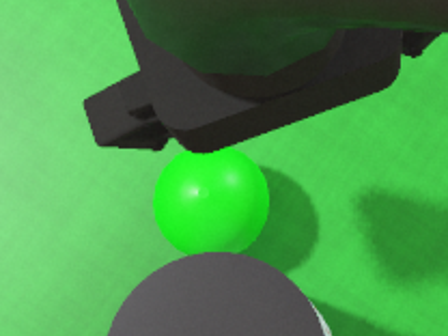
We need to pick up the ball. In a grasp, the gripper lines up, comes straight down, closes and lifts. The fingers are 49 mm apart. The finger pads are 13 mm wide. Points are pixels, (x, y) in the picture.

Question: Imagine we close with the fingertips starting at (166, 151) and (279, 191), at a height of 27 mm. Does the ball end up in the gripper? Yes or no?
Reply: Yes
